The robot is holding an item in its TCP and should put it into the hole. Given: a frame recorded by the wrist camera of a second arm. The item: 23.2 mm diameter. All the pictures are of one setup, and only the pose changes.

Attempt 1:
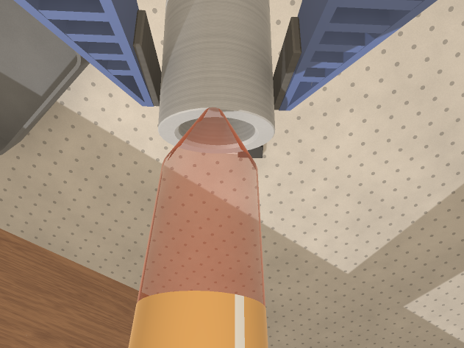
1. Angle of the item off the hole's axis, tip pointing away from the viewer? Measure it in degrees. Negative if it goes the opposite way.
22
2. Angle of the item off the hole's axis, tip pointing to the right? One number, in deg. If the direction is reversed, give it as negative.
2
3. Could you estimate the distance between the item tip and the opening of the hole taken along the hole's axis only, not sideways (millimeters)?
2.2 mm

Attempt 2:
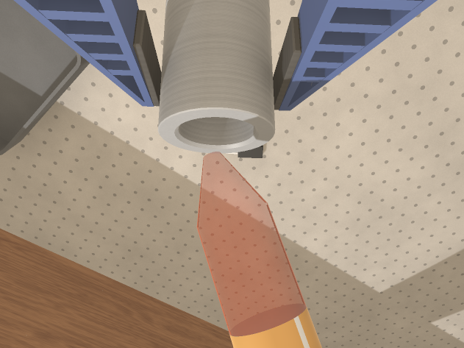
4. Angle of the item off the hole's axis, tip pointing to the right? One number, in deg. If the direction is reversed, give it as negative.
-19
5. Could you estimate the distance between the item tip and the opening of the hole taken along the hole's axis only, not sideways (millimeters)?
8.9 mm

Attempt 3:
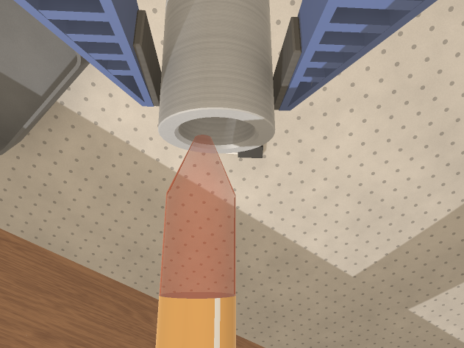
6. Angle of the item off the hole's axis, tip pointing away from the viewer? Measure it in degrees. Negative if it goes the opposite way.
1
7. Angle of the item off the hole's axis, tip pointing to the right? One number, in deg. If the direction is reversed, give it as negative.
1
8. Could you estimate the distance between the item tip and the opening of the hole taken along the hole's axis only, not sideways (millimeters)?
0.2 mm

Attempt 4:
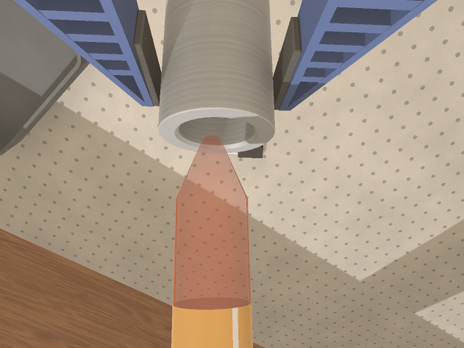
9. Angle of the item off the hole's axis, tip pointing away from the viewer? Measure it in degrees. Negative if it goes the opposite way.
-1
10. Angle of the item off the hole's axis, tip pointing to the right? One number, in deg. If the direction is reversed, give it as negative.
-1
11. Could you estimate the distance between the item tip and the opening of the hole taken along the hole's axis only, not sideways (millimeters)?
2.2 mm

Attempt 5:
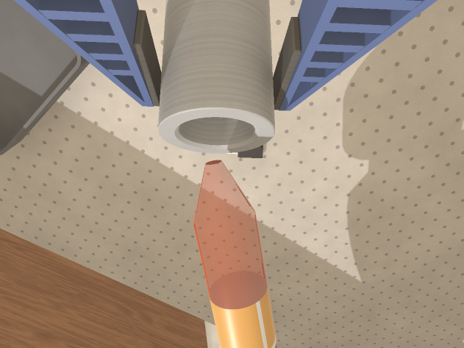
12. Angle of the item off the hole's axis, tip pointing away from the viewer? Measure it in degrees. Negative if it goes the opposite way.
-31
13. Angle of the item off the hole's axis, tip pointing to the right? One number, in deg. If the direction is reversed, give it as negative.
-11
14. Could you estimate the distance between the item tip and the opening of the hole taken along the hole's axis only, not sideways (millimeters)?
9.0 mm

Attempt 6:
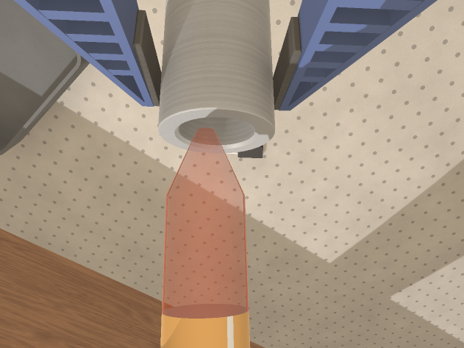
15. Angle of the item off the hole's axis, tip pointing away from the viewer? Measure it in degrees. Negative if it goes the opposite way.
0
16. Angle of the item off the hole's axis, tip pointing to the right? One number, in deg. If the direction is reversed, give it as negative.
-1
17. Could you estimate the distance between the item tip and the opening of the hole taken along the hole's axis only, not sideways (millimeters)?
2.9 mm

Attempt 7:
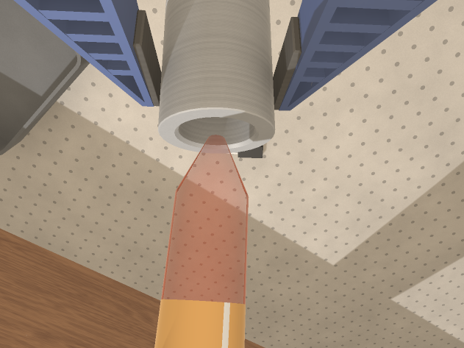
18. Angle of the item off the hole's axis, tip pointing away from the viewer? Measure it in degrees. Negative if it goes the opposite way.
9
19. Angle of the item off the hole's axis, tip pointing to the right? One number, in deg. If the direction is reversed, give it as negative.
4
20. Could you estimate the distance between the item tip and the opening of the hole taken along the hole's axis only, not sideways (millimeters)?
1.8 mm

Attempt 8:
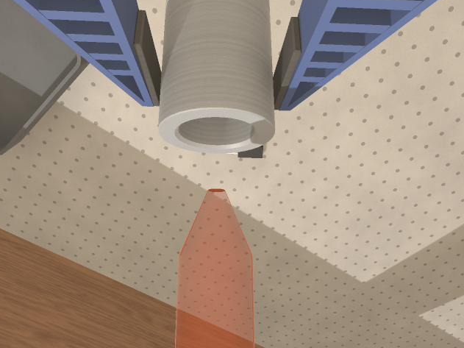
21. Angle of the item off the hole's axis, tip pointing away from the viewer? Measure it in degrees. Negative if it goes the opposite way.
0
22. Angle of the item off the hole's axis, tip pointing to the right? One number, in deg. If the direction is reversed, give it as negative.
0
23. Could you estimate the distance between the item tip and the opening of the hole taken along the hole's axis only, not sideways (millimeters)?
19.6 mm
